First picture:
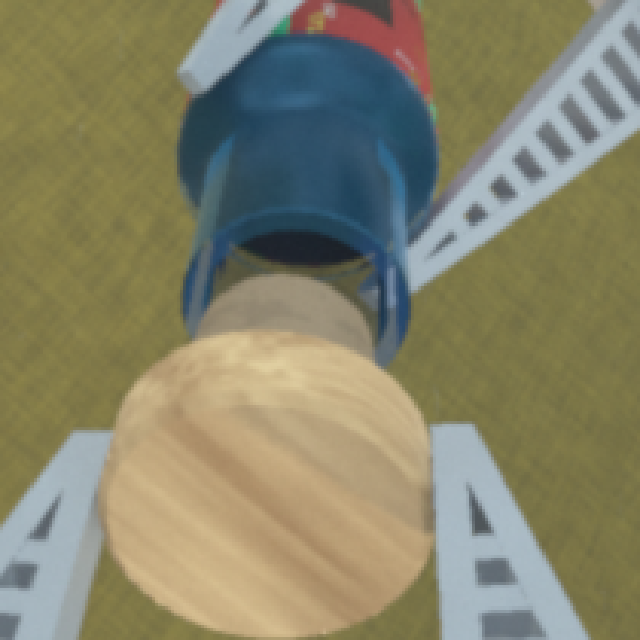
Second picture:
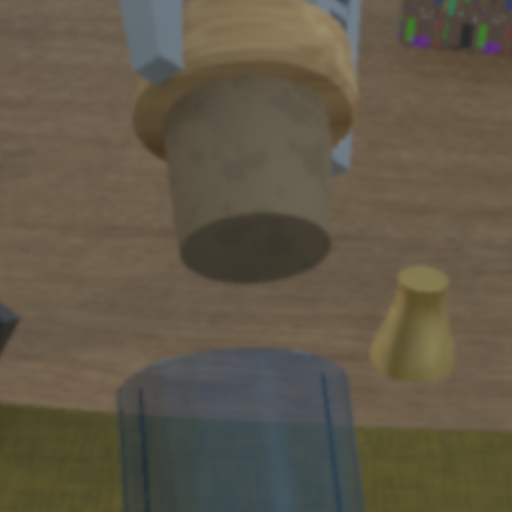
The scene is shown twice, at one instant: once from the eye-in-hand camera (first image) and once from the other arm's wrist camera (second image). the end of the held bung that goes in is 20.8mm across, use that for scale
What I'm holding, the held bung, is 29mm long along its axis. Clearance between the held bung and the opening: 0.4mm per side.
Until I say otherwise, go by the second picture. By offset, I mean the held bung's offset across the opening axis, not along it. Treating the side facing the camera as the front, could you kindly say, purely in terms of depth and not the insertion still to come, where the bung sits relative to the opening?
In front of it
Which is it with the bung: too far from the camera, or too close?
Too close to the camera, 3.3 mm.
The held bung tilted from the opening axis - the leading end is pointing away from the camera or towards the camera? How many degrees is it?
0°
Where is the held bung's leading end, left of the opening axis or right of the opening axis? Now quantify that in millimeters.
right, 4.1 mm
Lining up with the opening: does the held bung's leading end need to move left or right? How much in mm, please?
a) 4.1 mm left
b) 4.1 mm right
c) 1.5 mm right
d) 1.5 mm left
a
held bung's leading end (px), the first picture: [284, 349]
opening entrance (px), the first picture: [295, 310]
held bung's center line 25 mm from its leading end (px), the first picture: [267, 502]
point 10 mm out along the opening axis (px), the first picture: [292, 358]
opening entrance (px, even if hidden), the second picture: [232, 389]
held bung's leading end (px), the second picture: [255, 250]
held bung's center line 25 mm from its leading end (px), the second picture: [243, 81]
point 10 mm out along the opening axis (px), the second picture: [226, 311]
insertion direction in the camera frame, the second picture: [0.12, 0.88, -0.46]
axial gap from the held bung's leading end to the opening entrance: 16.2 mm
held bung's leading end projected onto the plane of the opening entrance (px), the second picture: [267, 377]
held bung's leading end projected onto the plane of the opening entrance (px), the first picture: [291, 272]
